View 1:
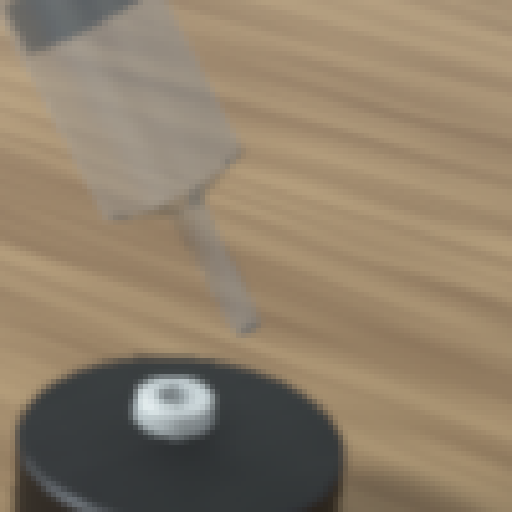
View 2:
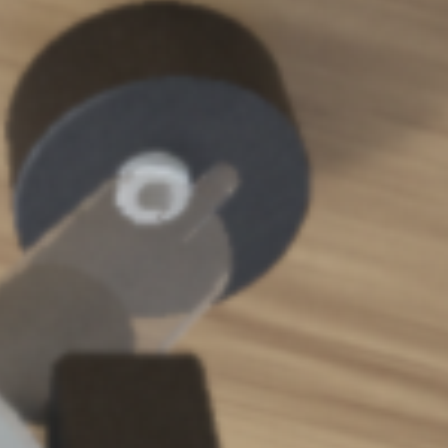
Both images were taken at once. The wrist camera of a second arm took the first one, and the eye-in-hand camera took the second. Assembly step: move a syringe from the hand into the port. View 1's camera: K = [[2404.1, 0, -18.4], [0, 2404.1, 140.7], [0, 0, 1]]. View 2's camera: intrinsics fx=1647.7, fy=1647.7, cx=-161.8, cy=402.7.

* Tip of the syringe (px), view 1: [249, 328]
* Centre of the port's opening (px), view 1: [175, 395]
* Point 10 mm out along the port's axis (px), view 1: [180, 318]
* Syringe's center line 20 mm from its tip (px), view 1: [170, 176]
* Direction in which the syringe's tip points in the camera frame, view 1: [0.46, 0.88, 0.11]
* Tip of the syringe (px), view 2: [224, 177]
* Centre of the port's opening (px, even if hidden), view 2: [155, 196]
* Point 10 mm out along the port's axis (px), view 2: [165, 245]
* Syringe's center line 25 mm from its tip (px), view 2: [131, 269]
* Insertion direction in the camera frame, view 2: [0.02, -0.68, 0.73]
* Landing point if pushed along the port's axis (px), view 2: [217, 147]
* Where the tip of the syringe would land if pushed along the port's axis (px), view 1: [245, 375]
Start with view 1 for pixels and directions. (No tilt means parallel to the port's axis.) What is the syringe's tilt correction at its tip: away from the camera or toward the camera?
The tip needs 14° away from the camera.
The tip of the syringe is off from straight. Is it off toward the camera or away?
toward
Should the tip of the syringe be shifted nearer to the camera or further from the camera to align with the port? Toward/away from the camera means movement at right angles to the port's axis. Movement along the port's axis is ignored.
Nearer
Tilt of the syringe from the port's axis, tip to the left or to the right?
Right
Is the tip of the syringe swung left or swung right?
It's swung right.
